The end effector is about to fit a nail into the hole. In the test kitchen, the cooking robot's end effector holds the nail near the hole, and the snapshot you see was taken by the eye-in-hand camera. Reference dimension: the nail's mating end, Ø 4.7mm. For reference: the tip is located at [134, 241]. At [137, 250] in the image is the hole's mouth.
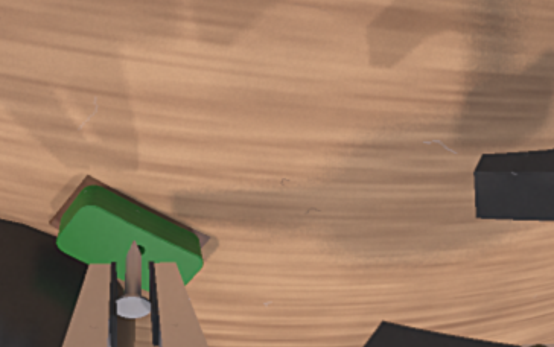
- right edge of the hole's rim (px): [145, 250]
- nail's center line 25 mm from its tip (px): [132, 303]
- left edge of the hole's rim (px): [129, 250]
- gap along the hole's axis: 16.2 mm
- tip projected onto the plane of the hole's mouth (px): [134, 212]

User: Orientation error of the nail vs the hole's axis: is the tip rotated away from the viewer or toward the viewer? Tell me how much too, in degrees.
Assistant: toward, 9 deg

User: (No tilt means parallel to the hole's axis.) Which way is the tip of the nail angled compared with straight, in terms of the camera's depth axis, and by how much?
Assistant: Toward the camera, 9°

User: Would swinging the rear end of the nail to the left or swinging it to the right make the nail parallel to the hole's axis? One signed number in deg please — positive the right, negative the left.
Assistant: 2

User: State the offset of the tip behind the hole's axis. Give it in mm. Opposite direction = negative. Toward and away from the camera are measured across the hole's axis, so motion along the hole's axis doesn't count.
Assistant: -16.8

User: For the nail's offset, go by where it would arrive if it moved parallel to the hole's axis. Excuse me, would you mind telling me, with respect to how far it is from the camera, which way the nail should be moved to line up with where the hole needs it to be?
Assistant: Farther from the camera

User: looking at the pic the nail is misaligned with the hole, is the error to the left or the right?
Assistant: to the left

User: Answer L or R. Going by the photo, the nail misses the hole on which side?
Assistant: L
